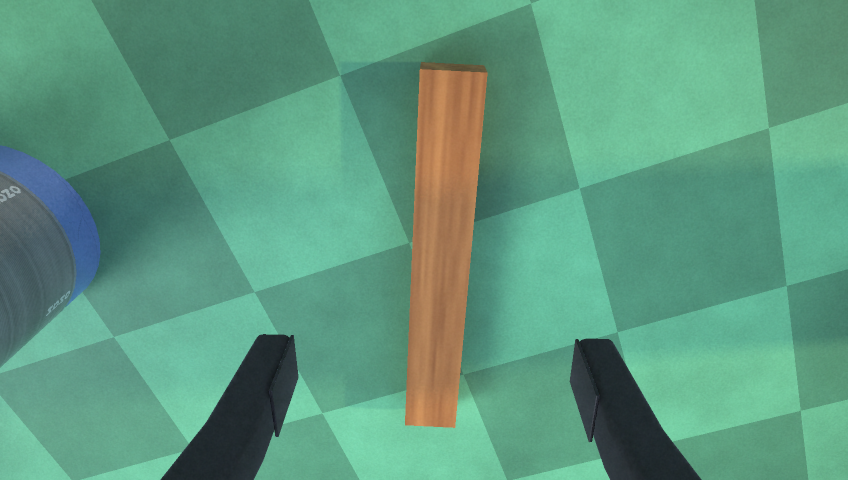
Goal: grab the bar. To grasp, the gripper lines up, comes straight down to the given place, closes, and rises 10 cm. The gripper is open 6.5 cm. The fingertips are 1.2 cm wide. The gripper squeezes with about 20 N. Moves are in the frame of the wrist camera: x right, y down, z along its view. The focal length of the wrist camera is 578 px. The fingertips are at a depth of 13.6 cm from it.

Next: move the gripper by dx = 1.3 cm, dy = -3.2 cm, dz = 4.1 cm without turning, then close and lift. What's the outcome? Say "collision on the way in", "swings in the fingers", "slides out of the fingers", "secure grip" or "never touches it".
never touches it

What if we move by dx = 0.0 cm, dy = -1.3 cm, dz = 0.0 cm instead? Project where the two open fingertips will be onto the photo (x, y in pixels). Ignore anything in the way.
(296, 299) and (572, 303)

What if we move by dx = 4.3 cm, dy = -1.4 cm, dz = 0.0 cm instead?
(478, 298) and (756, 302)
